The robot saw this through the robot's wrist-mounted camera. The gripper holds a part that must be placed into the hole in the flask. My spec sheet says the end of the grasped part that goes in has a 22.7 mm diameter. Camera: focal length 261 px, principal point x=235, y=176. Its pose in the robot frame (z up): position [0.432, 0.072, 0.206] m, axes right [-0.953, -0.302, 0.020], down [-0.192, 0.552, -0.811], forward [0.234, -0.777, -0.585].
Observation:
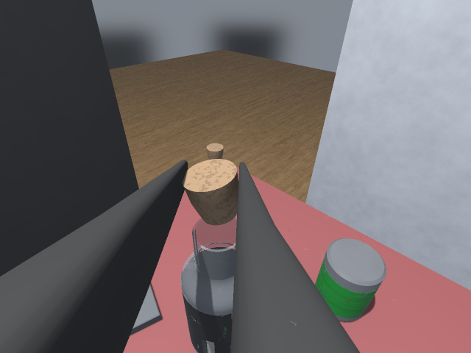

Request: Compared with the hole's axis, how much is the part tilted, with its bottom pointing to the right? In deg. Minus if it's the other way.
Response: +11.0
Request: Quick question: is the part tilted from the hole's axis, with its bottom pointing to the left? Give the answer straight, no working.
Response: No
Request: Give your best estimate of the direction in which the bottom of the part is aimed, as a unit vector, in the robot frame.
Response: [-0.19, -0.05, -0.98]
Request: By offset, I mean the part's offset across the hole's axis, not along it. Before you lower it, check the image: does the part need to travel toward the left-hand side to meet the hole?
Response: Yes
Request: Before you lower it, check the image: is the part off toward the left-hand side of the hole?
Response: No
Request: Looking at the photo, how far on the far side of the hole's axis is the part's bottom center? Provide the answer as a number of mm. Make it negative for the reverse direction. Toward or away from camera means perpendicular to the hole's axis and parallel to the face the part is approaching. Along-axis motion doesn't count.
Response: -1
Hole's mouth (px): x=218, y=230
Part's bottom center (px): x=219, y=211
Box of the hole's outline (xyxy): [194, 214, 241, 249]
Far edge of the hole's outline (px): x=217, y=214
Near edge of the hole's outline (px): x=218, y=249
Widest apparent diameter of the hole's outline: 46 px
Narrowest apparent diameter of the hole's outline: 35 px
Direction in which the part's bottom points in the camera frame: [0.17, 0.81, 0.57]
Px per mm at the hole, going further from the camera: 1.5
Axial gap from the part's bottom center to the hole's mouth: 14 mm
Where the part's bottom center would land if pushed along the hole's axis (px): x=220, y=231
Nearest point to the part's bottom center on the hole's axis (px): x=217, y=210
